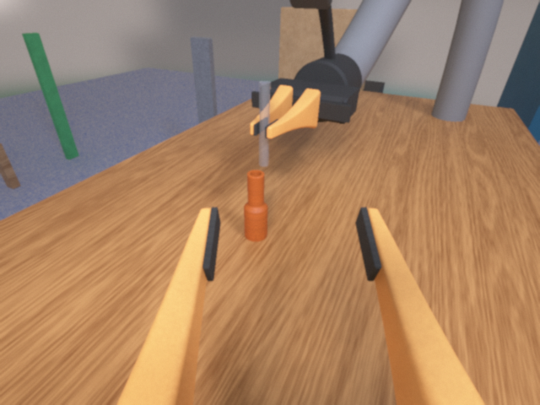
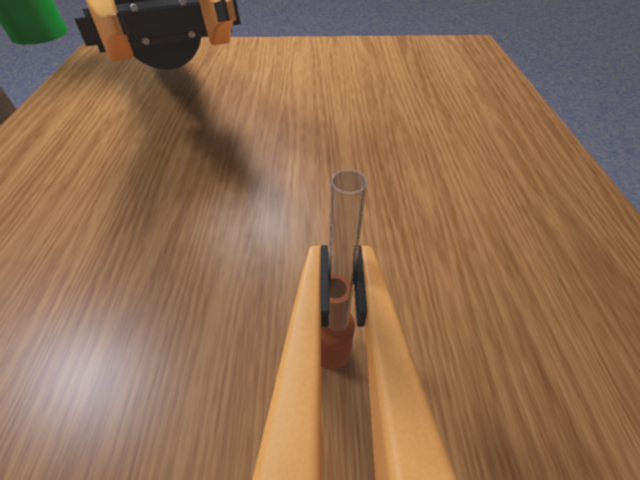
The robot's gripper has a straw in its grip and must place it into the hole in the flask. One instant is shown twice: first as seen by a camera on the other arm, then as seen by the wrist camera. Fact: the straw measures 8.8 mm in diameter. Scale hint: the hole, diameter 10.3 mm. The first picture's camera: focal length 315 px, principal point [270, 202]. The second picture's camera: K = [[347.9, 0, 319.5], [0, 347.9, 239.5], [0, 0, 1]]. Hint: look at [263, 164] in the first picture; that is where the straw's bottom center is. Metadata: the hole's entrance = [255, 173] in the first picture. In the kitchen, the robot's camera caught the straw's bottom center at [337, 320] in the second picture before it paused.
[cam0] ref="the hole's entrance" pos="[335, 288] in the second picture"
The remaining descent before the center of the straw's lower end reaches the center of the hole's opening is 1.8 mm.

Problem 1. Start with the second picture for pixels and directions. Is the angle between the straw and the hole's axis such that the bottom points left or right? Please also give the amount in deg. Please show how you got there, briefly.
Bottom at [337, 320]
50 mm back along its center line: [343, 242]
If it were straight, that would be at [343, 242]
The difference has a component of 0.0 px right
At about 3.43 px/mm, that's 0.0 / 3.43 = 0.0 mm
Its top leans asin(0.0 / 50) = 0° that way
Answer: 0°
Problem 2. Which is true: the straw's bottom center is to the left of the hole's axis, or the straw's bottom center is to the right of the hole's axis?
Right
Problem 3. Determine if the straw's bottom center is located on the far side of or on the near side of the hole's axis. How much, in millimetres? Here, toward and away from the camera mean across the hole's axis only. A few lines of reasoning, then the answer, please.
The second picture: bottom at [337, 320], hole at [335, 288]
The first picture: bottom at [263, 164], hole at [255, 173]
Let g be the gap along the axis, d the offset away from the second picture's camera, and s the offset to the right in the second picture
s ≈ 1.9 mm
In the second picture it looks -13.0 mm out along the axis: 0.53 g + 0.85 d - 0.01 s = -13.0
In the first picture it looks 8.3 mm out along the axis: 0.89 g - 0.38 d + 0.25 s = 8.3
Solving: g = 1.8 mm, d = -16.4 mm
Answer: Near side, 16.4 mm
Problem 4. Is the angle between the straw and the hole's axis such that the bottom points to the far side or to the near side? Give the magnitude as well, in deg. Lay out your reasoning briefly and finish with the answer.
If it were straight, the straw would be seen about 27° from end-on
It's seen about 27° from end-on
Its top leans 27 - 27 = 0°
Answer: 0°
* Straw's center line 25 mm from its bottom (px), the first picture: [264, 139]
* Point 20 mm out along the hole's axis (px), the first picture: [255, 152]
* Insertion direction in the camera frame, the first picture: [-0.02, 0.84, 0.54]
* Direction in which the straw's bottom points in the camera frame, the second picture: [0.00, 0.64, 0.77]
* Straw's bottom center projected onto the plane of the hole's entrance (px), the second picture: [337, 322]
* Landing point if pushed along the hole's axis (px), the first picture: [263, 166]
